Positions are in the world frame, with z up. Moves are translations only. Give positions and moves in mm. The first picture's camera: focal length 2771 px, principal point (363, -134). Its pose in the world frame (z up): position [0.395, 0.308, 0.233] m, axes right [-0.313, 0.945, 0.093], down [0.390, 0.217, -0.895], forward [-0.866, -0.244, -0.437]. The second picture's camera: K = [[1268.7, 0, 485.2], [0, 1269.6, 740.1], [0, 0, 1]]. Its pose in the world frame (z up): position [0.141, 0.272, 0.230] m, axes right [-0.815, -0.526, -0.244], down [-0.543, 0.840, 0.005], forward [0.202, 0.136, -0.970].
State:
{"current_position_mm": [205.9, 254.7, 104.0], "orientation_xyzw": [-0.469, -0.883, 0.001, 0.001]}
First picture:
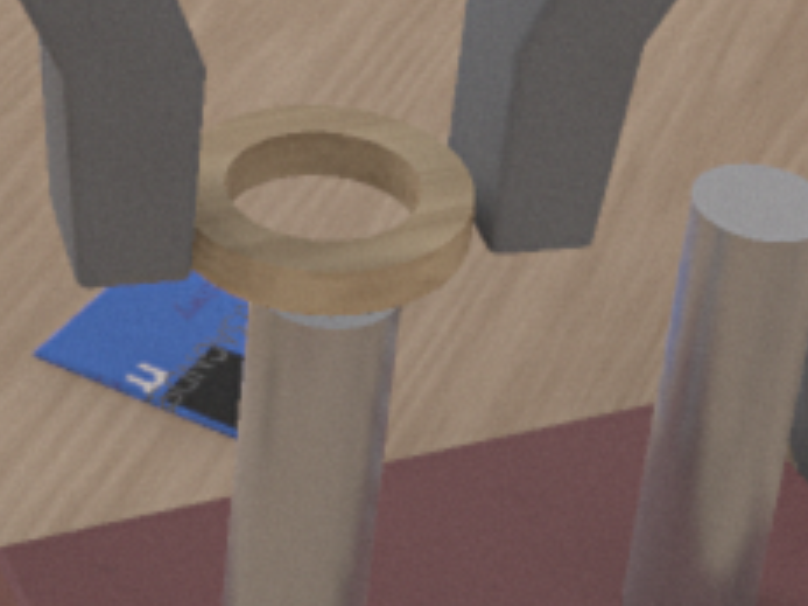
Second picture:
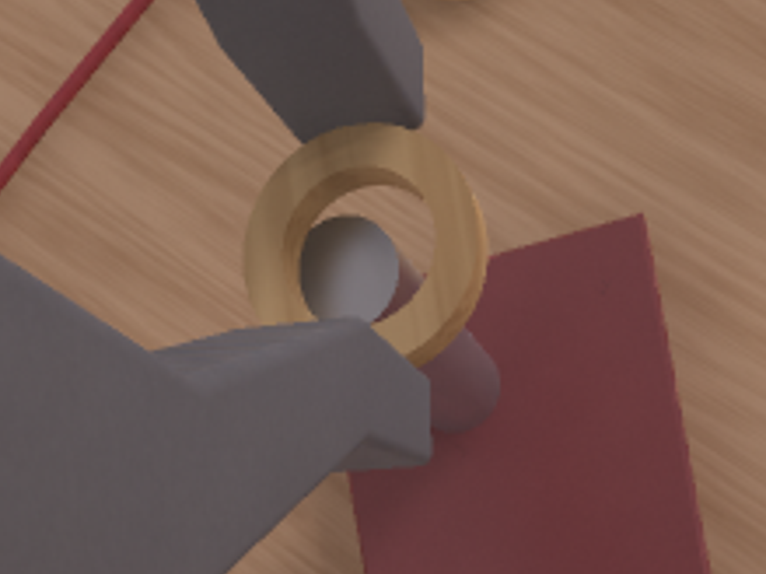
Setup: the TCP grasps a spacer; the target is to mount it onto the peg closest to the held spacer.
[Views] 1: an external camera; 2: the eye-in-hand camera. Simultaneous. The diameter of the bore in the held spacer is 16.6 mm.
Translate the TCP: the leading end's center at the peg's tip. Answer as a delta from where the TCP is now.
[3.7, 2.2, -2.6]
